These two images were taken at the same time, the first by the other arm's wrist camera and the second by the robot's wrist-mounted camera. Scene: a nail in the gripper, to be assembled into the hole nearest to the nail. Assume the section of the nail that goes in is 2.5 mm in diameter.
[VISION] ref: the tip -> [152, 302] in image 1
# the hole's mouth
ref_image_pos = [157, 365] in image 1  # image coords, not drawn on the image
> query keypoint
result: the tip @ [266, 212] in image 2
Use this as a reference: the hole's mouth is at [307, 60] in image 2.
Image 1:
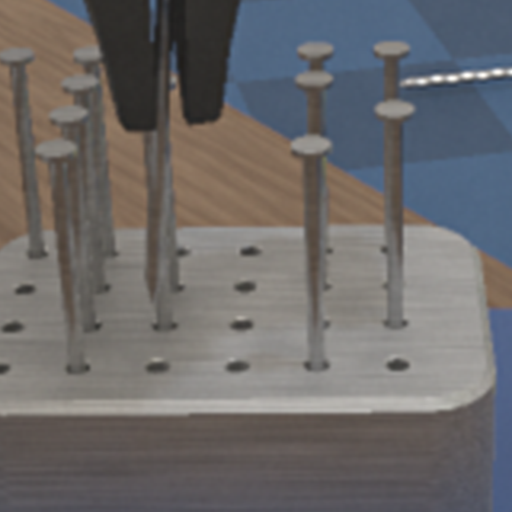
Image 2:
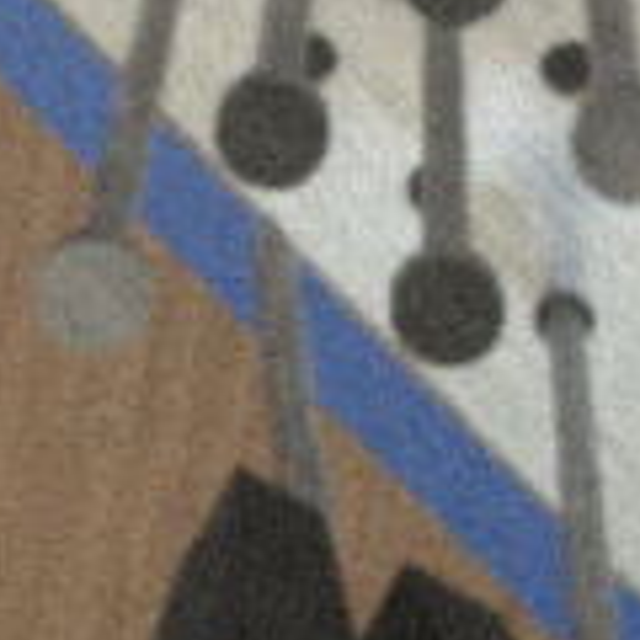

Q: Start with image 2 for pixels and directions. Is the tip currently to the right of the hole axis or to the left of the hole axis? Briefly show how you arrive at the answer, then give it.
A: Tip at [266, 212], hole at [307, 60]
Gap along the axis ≈ 12.2 mm
Pushed straight in, it lands at [280, 92]
Its miss has a component of 23.1 px to the left
Scale that way ≈ 15.95 px/mm
Offset = 23.1 / 15.95 = 1.4 mm
Final answer: left
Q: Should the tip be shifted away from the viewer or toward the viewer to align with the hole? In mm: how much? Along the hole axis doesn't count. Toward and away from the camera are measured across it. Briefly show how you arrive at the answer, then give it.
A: Image 2: tip at [266, 212], hole at [307, 60]
Image 1: tip at [152, 302], hole at [157, 365]
Let g be the gap along the axis, d the offset away from image 2's camera, and s the offset to the right in image 2
s ≈ -1.4 mm
In image 2 it looks 8.1 mm out along the axis: 0.5 g + 0.87 d + 0.01 s = 8.1
In image 1 it looks 8.9 mm out along the axis: 0.85 g - 0.45 d + 0.28 s = 8.9
Solving: g = 12.2 mm, d = 2.3 mm
Final answer: 2.3 mm toward
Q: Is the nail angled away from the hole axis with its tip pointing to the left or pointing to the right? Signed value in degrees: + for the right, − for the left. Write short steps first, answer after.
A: Tip at [266, 212]
20 mm back along its center line: [299, 461]
If it were straight, that would be at [237, 469]
The difference has a component of 60.9 px to the right
At about 20.86 px/mm, that's 60.9 / 20.86 = 2.9 mm
Its back end leans asin(2.9 / 20) = 8° that way, so its tip points to the left
Final answer: -8
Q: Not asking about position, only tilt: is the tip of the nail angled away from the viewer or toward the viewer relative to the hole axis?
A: away
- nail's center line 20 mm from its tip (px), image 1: [157, 168]
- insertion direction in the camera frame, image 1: [0.03, 0.90, 0.44]
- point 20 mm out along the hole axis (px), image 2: [287, 265]
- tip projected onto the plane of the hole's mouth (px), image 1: [157, 376]
